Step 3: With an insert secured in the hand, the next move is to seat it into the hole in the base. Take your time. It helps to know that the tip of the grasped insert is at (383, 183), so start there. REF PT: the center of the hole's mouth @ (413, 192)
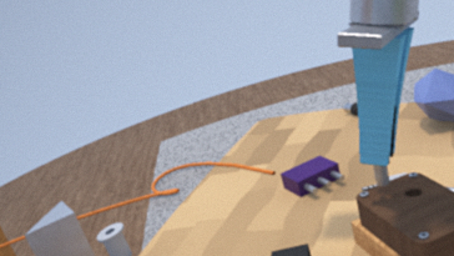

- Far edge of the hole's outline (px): (412, 188)
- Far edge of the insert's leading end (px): (382, 180)
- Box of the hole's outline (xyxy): [404, 188, 421, 196]
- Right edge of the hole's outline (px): (421, 191)
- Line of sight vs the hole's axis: 62°
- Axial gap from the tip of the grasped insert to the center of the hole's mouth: 9 mm
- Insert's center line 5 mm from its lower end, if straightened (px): (381, 175)
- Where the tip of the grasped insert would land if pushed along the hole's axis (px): (385, 197)
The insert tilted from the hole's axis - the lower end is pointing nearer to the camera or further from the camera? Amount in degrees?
Nearer, 2°
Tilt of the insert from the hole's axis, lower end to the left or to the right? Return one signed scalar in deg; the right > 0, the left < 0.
1
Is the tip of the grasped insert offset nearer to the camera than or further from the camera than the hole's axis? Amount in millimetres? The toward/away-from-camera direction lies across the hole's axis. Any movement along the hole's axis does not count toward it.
Nearer, 1 mm
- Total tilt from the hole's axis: 2°
